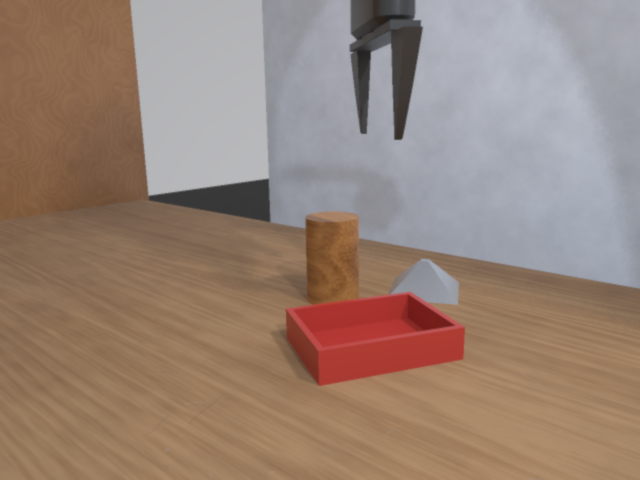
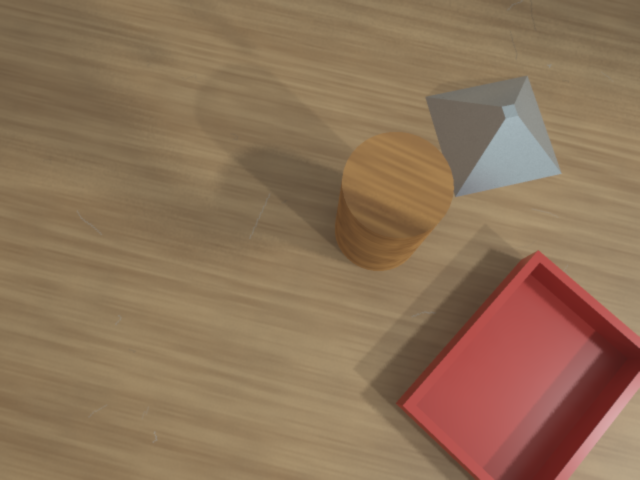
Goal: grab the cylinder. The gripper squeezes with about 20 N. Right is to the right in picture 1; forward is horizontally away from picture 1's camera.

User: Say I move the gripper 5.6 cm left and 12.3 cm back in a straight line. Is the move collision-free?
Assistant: Yes.
